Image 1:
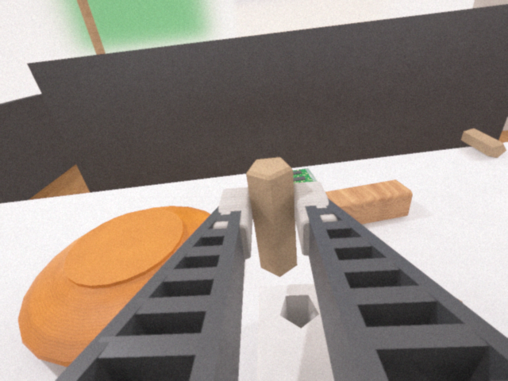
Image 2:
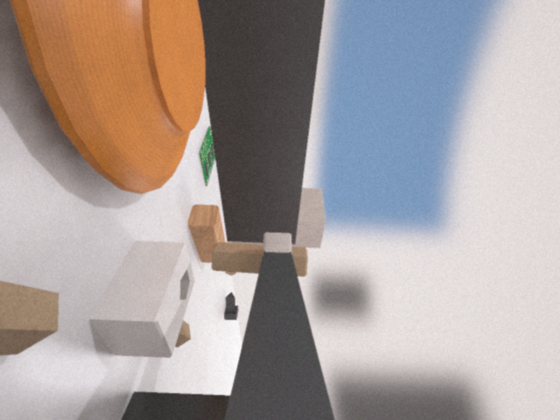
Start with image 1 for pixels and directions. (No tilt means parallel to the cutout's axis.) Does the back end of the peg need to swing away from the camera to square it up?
Yes
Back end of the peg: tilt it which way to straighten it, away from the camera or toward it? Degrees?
Away from the camera, 2°
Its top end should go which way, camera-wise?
Away from the camera.
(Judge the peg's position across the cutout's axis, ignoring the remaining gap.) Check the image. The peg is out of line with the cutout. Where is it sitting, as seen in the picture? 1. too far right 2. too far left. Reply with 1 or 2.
2
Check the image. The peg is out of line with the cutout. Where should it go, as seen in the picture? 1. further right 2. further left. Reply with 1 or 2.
1
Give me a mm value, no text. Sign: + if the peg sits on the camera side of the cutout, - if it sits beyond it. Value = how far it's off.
-13.1
